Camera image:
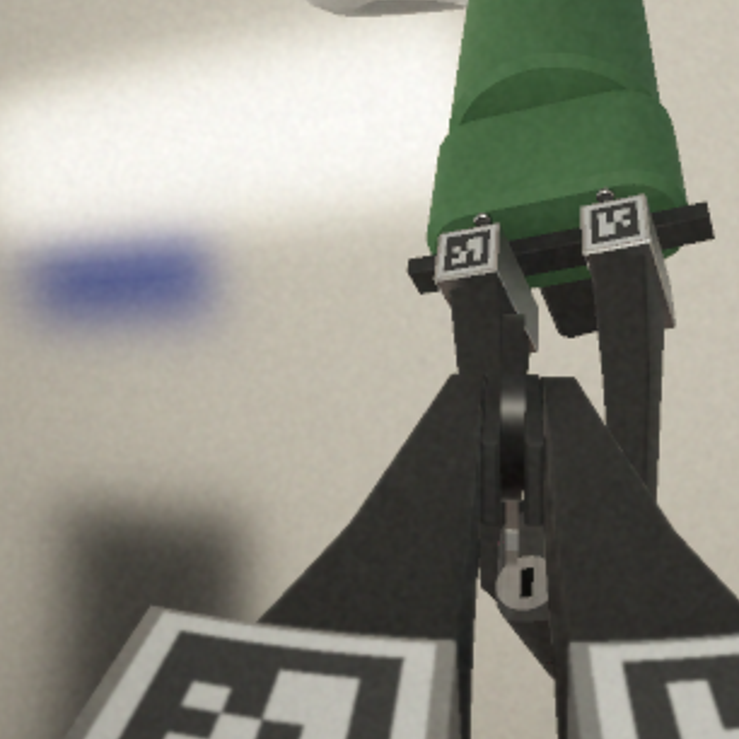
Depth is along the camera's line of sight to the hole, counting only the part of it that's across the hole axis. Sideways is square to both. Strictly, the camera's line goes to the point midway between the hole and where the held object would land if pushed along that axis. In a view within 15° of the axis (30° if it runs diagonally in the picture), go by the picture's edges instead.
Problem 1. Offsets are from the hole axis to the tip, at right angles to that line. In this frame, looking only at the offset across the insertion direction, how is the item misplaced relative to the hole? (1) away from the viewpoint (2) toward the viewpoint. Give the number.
2

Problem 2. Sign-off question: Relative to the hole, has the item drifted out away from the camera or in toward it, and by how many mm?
In toward the camera, 1.8 mm

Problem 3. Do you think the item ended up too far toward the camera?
Yes

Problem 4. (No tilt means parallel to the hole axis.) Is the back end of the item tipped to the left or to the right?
right

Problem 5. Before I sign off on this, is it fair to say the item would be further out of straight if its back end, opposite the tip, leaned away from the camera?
No

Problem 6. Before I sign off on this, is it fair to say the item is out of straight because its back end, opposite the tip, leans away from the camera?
No
